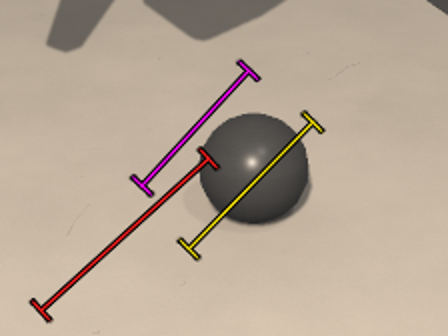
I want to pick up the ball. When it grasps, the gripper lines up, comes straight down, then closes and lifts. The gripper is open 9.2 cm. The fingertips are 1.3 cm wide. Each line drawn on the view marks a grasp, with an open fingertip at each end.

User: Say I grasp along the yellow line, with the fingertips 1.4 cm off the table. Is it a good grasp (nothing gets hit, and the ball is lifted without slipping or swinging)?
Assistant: Yes
